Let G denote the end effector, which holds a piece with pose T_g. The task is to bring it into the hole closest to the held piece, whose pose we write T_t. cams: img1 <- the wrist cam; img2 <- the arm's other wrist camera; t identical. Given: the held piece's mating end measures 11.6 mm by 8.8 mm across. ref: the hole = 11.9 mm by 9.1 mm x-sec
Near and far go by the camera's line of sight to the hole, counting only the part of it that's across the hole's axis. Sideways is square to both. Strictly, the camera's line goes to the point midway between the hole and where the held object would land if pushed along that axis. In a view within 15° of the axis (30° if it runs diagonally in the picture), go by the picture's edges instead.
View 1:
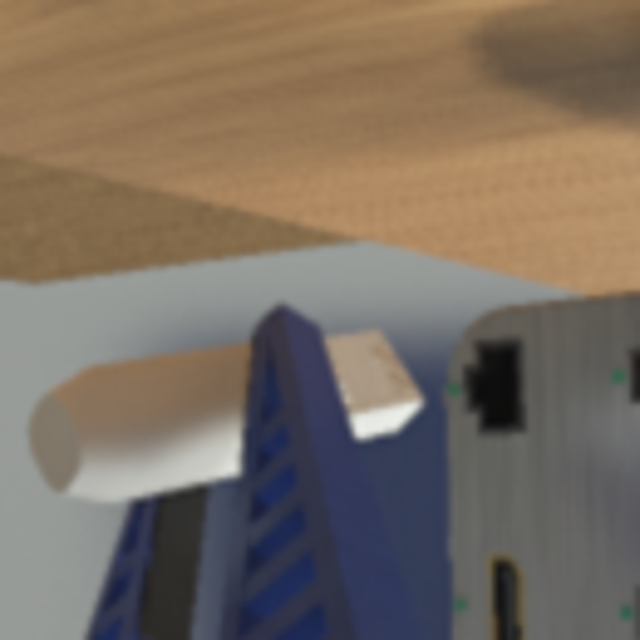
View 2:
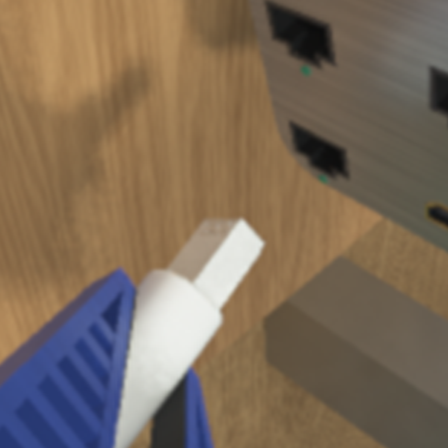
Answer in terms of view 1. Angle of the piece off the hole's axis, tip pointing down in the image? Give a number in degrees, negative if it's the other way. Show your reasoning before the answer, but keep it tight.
Tip at [389, 379]
50 mm back along its center line: [68, 441]
If it were straight, that would be at [74, 368]
The difference has a component of 72.9 px down in the image
At about 9.28 px/mm, that's 72.9 / 9.28 = 7.9 mm
Its rear end leans asin(7.9 / 50) = 9° that way, so its tip points up in the image
Answer: -9

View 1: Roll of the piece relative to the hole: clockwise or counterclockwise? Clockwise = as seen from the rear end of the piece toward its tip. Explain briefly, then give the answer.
Across its tip, its midline runs from [368, 344] to [411, 414]
Matched to the hole, that would run from [383, 335] to [395, 422]
So it's rolled about 33° counterclockwise
Answer: Counterclockwise

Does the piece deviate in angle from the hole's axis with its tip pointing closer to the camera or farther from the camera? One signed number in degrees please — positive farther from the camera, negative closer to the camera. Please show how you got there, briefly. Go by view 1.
If it were straight, the piece would be seen about 42° from end-on
It's seen about 45° from end-on
Its rear end leans 45 - 42 = 3° farther from the camera, so its tip points closer to the camera
Answer: -3
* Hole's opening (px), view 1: [499, 386]
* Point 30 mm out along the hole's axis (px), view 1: [357, 383]
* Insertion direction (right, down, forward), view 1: [0.70, 0.05, 0.71]
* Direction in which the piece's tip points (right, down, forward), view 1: [0.72, -0.11, 0.68]
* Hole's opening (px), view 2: [319, 150]
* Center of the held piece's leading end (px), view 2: [234, 230]
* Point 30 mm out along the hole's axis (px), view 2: [212, 255]
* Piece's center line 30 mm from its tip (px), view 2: [135, 362]
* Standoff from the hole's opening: 23.6 mm
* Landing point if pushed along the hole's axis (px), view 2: [316, 149]
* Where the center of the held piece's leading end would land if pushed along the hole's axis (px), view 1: [498, 382]

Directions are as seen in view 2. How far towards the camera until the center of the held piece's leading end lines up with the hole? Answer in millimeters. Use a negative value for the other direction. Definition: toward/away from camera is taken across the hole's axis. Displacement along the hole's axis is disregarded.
0.6
